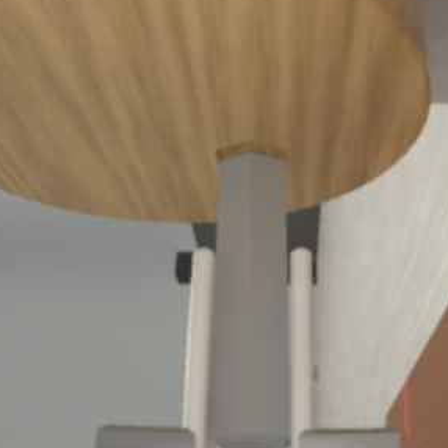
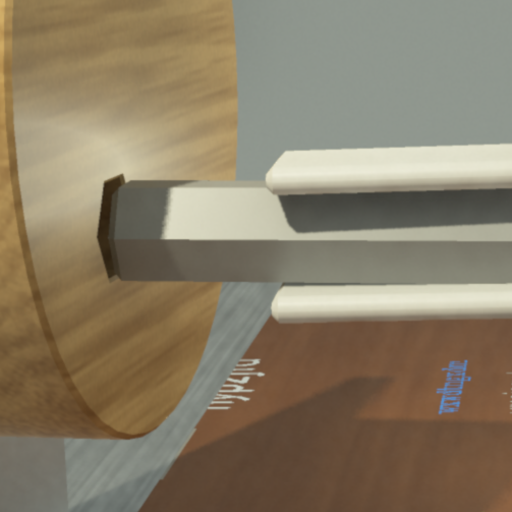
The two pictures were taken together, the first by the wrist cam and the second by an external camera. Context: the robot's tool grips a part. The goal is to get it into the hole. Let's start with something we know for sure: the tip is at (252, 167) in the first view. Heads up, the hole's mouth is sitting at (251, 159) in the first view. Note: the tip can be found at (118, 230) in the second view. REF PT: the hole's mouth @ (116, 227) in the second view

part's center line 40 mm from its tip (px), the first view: (253, 399)
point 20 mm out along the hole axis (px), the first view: (249, 272)
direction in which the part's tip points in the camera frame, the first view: [-0.03, -0.89, 0.46]
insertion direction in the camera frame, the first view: [0.00, -0.94, 0.35]
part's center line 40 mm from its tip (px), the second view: (460, 231)
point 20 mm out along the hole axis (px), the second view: (279, 227)
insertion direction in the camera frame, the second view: [-0.96, 0.00, 0.28]
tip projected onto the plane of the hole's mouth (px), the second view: (112, 230)
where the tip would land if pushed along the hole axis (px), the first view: (252, 163)

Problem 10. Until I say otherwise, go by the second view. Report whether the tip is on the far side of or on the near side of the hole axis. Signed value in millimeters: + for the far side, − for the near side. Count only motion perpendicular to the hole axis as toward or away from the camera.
-1

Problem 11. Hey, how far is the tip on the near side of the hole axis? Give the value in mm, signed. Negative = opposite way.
1

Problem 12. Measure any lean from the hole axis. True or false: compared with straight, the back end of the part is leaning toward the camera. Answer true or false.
false

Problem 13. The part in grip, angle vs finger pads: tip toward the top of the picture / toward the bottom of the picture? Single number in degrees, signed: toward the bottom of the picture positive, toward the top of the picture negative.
-1

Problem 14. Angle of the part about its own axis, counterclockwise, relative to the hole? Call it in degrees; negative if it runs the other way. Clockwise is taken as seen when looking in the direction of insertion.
0

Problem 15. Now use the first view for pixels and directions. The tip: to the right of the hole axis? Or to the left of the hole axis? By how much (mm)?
0 mm

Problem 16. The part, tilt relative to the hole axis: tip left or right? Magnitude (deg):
left, 1 deg
